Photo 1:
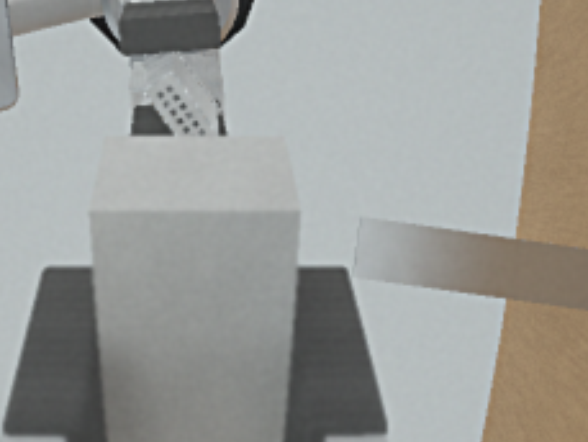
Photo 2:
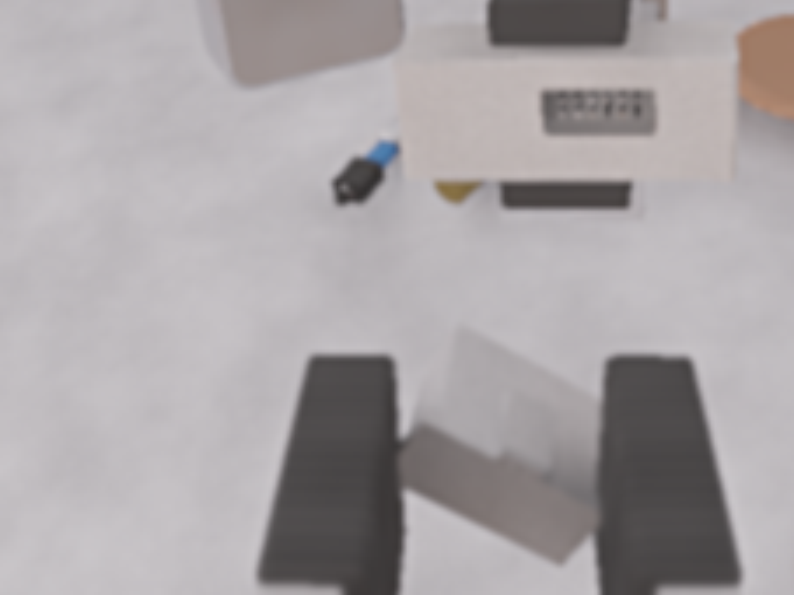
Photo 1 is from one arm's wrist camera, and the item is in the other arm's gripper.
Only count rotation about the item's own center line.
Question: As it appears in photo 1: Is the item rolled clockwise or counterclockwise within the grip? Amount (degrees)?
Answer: Counterclockwise, 30 deg

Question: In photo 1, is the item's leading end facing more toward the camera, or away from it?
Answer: Toward
